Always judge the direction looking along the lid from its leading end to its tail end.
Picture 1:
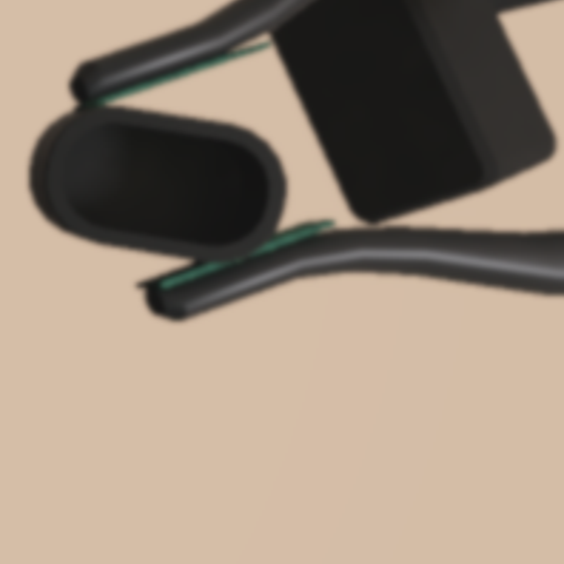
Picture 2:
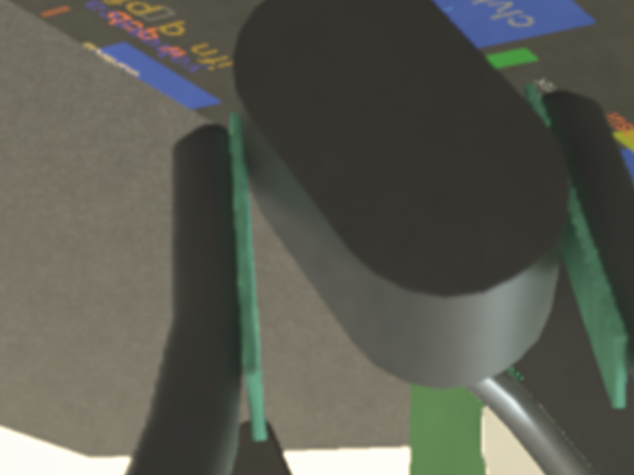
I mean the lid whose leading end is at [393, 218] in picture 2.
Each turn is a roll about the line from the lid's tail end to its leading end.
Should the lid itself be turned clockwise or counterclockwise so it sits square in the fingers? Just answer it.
Counterclockwise

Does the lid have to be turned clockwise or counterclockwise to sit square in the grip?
Counterclockwise
